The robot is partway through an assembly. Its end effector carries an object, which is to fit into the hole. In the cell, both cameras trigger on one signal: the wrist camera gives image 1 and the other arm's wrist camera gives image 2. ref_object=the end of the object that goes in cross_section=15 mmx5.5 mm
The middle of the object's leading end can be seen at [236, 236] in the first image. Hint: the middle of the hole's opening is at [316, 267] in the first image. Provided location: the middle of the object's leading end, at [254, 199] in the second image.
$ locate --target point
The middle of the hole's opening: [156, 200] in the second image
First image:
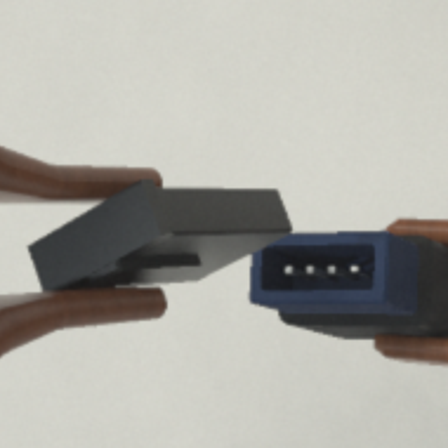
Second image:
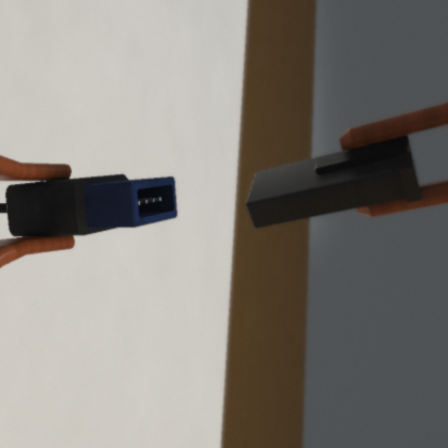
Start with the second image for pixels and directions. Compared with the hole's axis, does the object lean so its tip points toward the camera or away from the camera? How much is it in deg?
7 deg toward
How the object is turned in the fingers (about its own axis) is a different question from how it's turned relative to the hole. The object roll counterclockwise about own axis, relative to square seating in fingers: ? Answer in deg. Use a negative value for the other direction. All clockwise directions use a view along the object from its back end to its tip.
22
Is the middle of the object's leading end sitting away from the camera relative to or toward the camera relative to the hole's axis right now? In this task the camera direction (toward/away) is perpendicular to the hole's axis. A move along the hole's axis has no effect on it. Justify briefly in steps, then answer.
The second image: tip at [254, 199], hole at [156, 200]
The first image: tip at [236, 236], hole at [316, 267]
Let g be the gap along the axis, d the offset away from the second image's camera, and s the offset downward in the second image
s ≈ 0.8 mm
In the second image it looks 18.3 mm out along the axis: 0.88 g + 0.48 d = 18.3
In the first image it looks 9.9 mm out along the axis: 0.4 g + 0.88 d + 0.24 s = 9.9
Solving: g = 19.7 mm, d = 2.1 mm
Answer: away
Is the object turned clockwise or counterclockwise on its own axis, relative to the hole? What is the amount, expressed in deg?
22 deg counterclockwise
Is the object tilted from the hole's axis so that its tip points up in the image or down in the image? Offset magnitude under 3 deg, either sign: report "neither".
down
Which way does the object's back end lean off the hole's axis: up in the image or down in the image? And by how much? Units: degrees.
10 deg up
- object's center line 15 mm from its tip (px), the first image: [158, 238]
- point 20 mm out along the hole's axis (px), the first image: [249, 243]
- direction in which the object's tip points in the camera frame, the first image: [0.63, -0.03, 0.77]
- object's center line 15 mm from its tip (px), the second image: [340, 180]
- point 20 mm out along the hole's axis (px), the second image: [251, 195]
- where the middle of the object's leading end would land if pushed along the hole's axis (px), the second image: [161, 204]
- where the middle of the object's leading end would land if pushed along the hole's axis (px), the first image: [303, 260]
